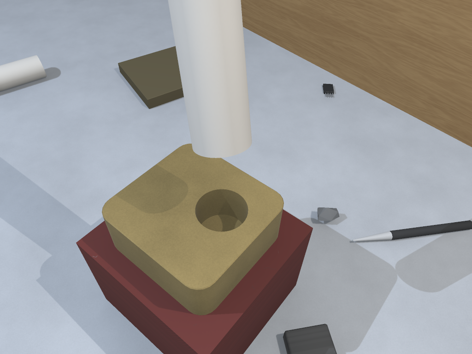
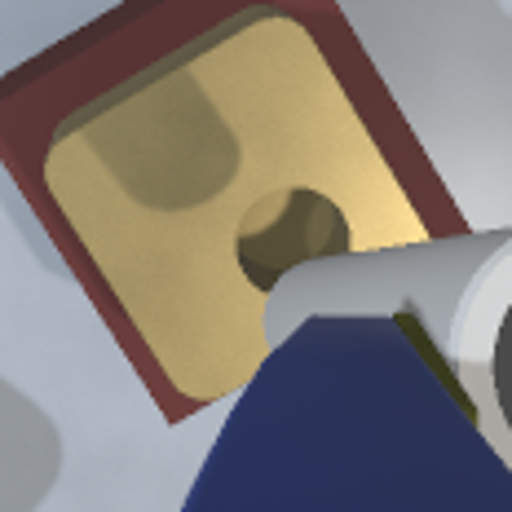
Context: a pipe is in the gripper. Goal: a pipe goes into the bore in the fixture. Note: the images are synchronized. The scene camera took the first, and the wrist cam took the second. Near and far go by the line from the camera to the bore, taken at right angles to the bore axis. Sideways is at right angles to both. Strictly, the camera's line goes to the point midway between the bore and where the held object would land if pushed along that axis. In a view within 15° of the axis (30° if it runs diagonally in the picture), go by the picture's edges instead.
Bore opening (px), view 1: [221, 209]
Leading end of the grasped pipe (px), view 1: [222, 144]
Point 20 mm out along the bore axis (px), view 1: [221, 184]
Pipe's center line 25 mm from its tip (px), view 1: [215, 87]
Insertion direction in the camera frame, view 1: [-0.02, 0.67, 0.74]
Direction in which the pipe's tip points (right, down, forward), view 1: [0.09, 0.86, 0.50]
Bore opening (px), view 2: [293, 243]
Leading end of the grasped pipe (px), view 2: [327, 323]
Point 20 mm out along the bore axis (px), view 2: [305, 270]
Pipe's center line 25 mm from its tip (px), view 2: [351, 327]
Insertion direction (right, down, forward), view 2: [0.00, -0.12, 0.99]
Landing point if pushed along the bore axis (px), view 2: [293, 249]
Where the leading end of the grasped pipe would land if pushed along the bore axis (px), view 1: [222, 211]
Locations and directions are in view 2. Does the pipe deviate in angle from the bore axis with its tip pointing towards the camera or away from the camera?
Away
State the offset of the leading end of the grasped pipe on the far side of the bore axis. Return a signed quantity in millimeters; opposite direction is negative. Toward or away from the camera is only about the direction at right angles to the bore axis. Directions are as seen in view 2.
1.3
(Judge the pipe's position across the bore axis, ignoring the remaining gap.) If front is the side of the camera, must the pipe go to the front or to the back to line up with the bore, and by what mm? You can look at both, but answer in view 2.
To the front, 1.3 mm.
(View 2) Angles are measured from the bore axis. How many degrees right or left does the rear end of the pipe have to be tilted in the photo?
8° left.
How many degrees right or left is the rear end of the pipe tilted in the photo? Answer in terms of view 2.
8° right.
